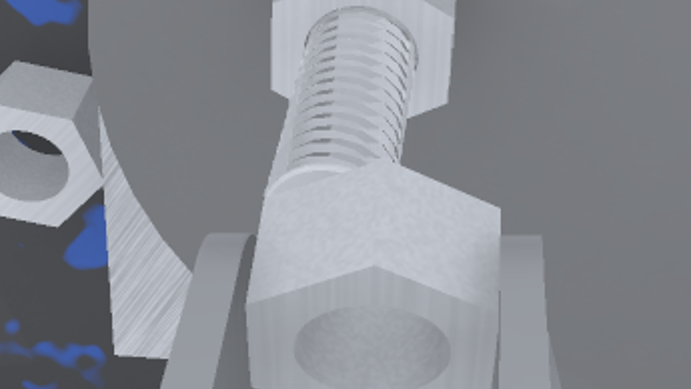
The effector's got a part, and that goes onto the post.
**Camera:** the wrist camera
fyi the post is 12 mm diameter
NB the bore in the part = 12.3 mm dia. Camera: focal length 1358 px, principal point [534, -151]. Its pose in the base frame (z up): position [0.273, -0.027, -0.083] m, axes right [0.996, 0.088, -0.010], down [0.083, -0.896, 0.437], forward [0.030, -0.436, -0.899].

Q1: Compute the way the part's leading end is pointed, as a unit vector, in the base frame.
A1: [-0.04, 0.19, -0.98]
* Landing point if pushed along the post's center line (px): [391, 181]
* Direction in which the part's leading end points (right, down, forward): [-0.01, -0.61, 0.80]
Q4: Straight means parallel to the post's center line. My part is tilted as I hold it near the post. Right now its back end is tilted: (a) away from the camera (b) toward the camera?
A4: a
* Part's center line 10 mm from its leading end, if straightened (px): [368, 332]
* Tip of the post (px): [325, 218]
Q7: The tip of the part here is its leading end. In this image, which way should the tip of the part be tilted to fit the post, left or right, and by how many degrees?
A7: Right, 4 degrees
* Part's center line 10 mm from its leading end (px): [372, 349]
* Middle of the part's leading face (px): [382, 242]
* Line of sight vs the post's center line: 42 degrees
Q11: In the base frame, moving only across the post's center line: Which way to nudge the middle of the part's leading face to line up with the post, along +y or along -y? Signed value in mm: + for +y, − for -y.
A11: -4.7
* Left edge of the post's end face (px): [262, 207]
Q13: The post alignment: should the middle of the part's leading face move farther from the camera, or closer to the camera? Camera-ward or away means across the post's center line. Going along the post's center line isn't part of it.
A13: Farther
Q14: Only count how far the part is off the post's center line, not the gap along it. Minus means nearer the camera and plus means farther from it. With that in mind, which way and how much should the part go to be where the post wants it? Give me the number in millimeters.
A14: +5.4 mm
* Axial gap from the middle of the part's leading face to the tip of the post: 7.8 mm
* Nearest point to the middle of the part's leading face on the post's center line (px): [312, 280]
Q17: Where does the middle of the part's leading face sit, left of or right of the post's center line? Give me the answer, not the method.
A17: Right
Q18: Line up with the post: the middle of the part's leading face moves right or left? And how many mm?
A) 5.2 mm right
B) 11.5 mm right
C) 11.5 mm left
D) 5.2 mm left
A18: D
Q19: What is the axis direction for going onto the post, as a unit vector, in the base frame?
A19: [0.00, 0.00, -1.00]
